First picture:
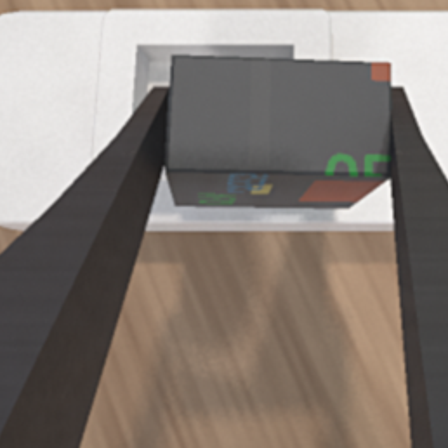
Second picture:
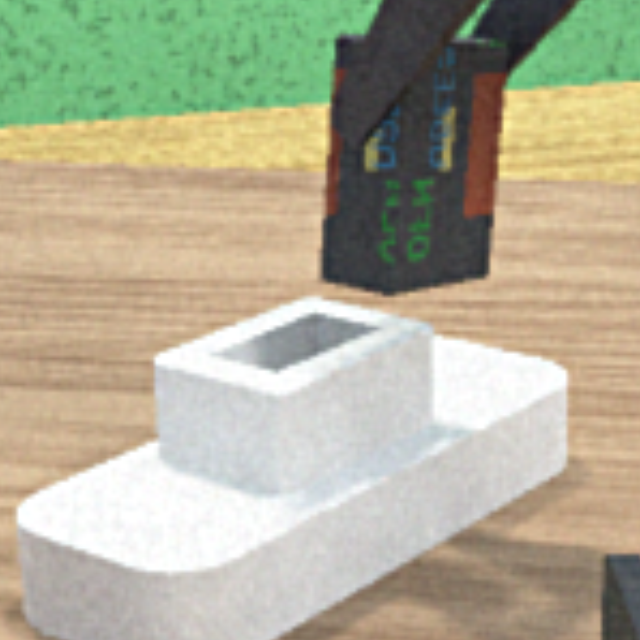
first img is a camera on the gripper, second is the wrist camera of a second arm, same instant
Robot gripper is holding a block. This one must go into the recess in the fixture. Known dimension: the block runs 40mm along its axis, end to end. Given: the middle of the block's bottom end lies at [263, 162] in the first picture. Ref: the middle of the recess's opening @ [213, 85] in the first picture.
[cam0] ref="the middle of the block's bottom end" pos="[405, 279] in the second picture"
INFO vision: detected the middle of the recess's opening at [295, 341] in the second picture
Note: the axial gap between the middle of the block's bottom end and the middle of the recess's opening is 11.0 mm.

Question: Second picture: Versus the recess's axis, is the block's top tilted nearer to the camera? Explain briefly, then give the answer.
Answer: If it were straight, the block would be seen about 73° from end-on
It's seen about 79° from end-on
Its top leans 79 - 73 = 6° further from the camera, so its lower end points nearer to the camera
Answer: no
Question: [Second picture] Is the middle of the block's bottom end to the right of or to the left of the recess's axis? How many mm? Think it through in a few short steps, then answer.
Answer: Lower end at [405, 279], recess at [295, 341]
Gap along the axis ≈ 11.0 mm
Pushed straight in, it lands at [405, 342]
Its miss has a component of 109.8 px to the right
Scale that way ≈ 5.93 px/mm
Offset = 109.8 / 5.93 = 18.5 mm
Answer: right, 18.5 mm
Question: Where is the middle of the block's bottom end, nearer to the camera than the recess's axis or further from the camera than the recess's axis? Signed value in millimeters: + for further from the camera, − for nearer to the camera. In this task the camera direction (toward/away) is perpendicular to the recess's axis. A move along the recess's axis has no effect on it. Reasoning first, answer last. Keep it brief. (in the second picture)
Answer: The second picture: lower end at [405, 279], recess at [295, 341]
The first picture: lower end at [263, 162], recess at [213, 85]
Let g be the gap along the axis, d the offset away from the second picture's camera, and s the offset to the right in the second picture
s ≈ 18.5 mm
In the second picture it looks 9.7 mm out along the axis: 0.95 g + 0.32 d - 0.01 s = 9.7
In the first picture it looks 1.2 mm across the axis (right is positive): 0.99 d + 0.15 s = 1.2
Solving: g = 10.9 mm, d = -1.6 mm
Answer: -1.6
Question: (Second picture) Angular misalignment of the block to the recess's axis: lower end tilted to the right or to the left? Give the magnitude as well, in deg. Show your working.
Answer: Lower end at [405, 279]
30 mm back along its center line: [419, 98]
If it were straight, that would be at [403, 101]
The difference has a component of 16.8 px to the right
At about 6.19 px/mm, that's 16.8 / 6.19 = 2.7 mm
Its top leans asin(2.7 / 30) = 5° that way, so its lower end points to the left
Answer: left, 5°
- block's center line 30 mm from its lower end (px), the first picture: [276, 129]
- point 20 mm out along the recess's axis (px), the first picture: [197, 55]
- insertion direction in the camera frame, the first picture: [0.00, 0.31, 0.95]
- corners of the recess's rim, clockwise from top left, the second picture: [205, 355], [314, 311], [383, 327], [276, 373]
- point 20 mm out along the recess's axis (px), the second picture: [292, 226]
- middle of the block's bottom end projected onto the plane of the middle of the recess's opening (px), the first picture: [268, 172]
